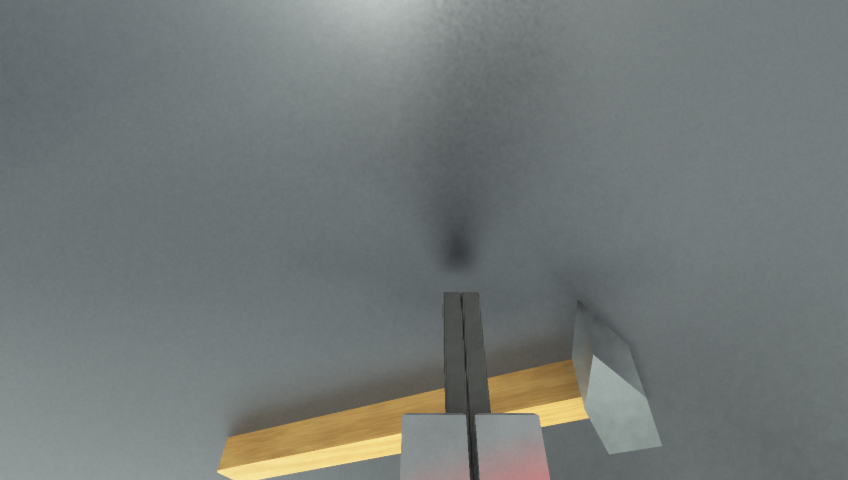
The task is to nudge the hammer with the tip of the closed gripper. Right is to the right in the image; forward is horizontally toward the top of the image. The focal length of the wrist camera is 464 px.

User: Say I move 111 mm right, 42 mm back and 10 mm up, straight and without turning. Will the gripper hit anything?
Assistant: Yes.

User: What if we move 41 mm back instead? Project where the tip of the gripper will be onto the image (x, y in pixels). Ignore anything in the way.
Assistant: (454, 366)
